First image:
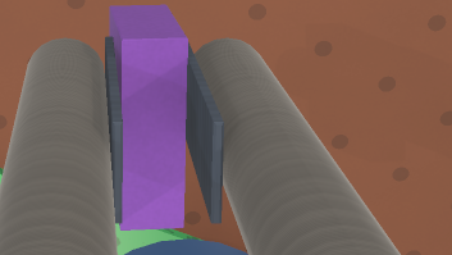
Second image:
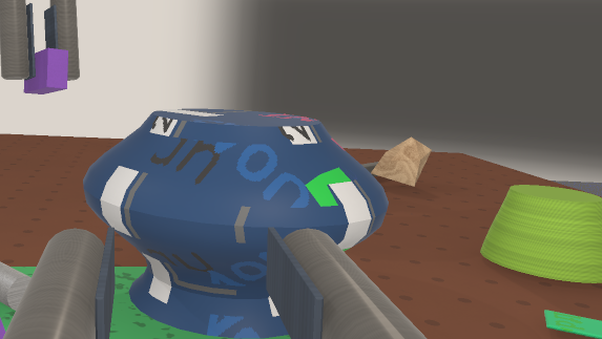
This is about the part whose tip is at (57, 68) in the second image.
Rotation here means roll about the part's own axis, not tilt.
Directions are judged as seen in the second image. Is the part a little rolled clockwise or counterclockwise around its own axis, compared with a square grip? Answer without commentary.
clockwise

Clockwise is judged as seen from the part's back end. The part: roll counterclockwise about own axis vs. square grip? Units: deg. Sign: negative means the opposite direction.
4

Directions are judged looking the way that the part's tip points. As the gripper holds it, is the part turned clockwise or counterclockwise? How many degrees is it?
4° counterclockwise
